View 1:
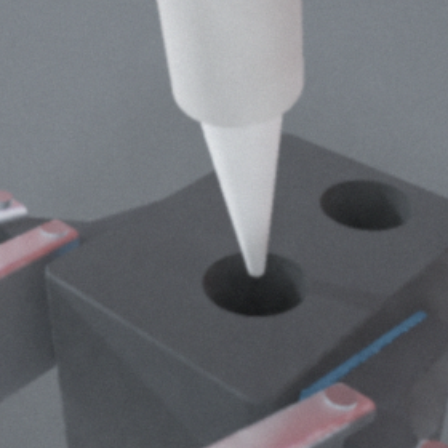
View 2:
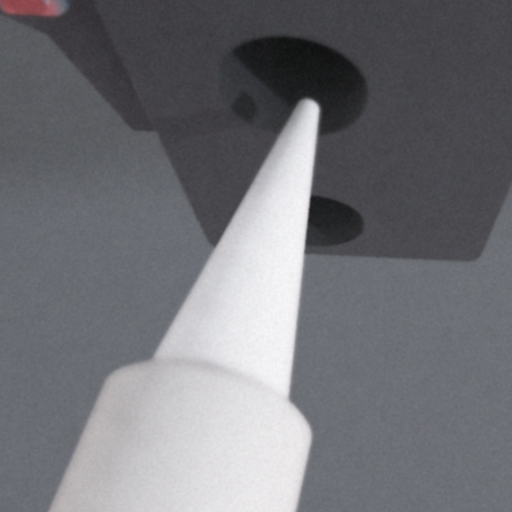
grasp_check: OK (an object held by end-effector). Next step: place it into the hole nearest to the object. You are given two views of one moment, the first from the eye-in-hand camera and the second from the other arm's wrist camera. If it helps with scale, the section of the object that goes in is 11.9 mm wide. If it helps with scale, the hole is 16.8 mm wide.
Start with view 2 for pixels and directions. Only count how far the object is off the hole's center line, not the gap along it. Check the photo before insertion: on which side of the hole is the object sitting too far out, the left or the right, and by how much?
The right, 1.9 mm
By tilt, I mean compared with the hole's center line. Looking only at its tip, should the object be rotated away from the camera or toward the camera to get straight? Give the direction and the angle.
Toward the camera, 15°
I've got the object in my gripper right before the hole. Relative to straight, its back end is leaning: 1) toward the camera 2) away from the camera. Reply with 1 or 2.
1
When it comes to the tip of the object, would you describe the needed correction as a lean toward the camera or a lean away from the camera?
Toward
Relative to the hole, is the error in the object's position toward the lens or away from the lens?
Away from the lens
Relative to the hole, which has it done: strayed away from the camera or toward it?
away
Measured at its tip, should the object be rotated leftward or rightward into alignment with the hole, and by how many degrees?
Leftward, 9°
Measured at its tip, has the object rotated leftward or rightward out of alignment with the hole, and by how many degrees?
Rightward, 9°
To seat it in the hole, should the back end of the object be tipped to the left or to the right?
right
